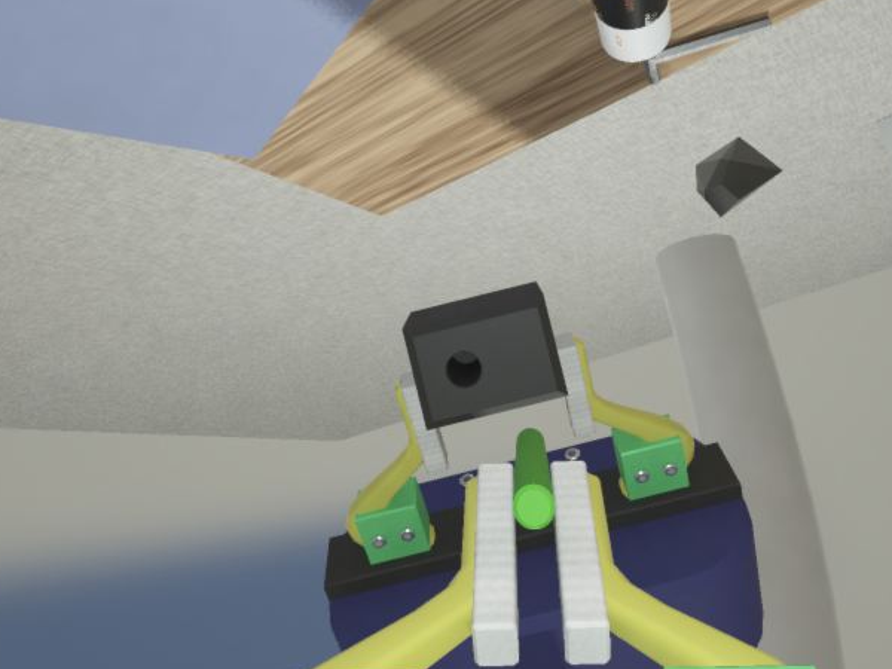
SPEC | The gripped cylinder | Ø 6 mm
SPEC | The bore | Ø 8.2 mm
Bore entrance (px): (463, 369)
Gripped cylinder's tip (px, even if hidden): (530, 442)
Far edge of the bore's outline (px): (465, 387)
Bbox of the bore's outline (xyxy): [446, 352, 480, 387]
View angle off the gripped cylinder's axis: 9 degrees
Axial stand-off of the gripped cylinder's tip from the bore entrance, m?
Hard to tell from nearly end-on: about 0.007 to 0.026 m. A look from the side would help.
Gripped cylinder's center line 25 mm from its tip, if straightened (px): (539, 490)
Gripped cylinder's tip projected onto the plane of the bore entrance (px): (525, 417)
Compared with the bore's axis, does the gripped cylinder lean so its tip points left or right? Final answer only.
Right
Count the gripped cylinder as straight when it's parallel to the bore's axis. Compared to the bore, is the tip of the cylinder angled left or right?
Right.
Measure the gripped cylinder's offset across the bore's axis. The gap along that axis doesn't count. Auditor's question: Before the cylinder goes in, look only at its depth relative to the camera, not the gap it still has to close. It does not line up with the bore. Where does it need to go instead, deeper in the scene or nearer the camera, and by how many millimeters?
Nearer the camera, 12 mm
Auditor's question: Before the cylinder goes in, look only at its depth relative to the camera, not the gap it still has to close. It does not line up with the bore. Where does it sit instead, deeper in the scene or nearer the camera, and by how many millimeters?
Deeper in the scene, 12 mm
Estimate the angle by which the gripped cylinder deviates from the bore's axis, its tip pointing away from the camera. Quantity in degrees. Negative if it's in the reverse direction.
10
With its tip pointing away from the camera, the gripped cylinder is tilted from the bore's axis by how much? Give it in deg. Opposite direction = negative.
10
